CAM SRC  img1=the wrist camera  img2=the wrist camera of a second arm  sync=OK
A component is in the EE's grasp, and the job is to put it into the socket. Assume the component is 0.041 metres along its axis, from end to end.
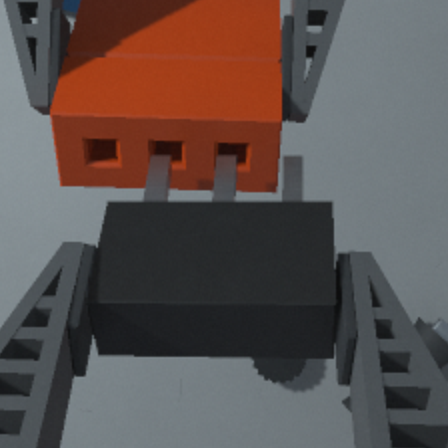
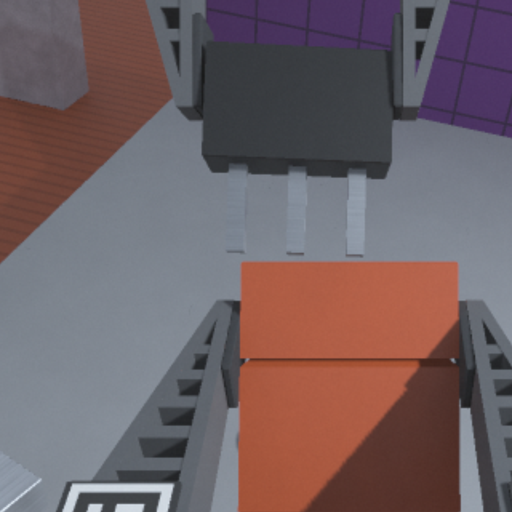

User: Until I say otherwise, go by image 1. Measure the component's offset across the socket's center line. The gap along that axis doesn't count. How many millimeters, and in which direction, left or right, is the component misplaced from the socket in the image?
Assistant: 11 mm, right
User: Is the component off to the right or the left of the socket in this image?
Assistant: The right
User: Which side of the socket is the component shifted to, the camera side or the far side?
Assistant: The camera side, 1 mm.
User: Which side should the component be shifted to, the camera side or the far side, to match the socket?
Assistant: The far side, 1 mm.
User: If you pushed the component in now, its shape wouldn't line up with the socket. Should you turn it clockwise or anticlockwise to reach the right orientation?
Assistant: Turn it clockwise.
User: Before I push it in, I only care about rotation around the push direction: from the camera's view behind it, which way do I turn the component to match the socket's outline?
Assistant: Clockwise
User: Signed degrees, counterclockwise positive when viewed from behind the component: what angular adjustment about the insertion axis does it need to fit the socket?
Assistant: -4
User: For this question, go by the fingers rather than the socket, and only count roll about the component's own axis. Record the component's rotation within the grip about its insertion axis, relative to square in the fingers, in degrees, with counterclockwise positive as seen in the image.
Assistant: +4°
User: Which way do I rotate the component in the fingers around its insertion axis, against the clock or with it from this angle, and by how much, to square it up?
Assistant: With the clock, 4°
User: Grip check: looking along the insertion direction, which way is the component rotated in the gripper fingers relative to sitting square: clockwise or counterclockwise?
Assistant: Counterclockwise
